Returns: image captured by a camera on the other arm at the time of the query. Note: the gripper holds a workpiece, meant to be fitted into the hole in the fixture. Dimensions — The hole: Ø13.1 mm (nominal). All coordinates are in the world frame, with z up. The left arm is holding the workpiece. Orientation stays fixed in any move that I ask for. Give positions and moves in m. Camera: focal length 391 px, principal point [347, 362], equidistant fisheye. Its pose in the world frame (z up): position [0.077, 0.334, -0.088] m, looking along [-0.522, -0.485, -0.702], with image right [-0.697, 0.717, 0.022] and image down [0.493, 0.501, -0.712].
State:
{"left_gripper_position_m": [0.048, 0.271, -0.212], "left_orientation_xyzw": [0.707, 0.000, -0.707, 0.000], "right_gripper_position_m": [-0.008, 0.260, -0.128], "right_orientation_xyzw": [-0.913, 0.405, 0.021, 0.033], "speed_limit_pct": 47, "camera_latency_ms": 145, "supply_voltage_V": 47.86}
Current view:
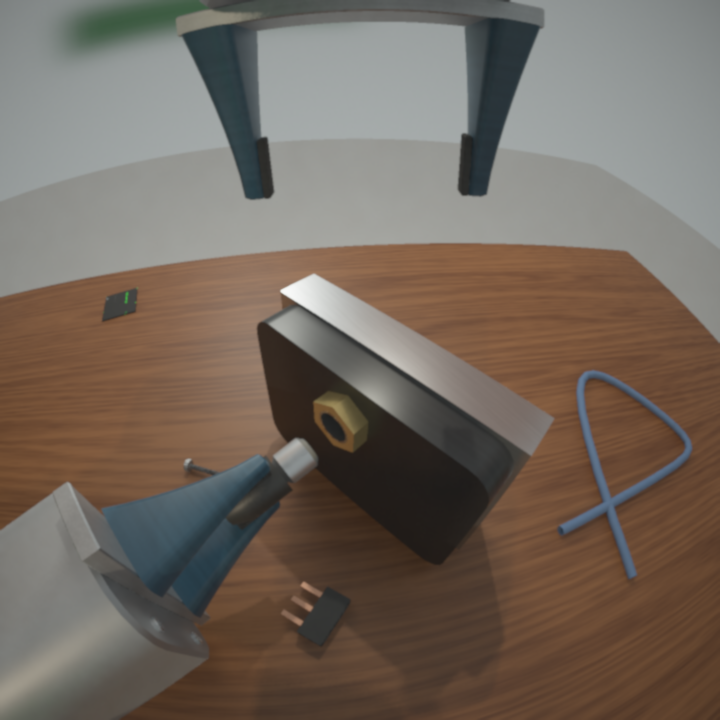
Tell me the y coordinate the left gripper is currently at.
0.271
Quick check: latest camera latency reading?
145 ms
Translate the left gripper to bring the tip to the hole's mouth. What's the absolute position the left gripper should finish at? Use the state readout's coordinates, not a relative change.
[0.036, 0.270, -0.211]
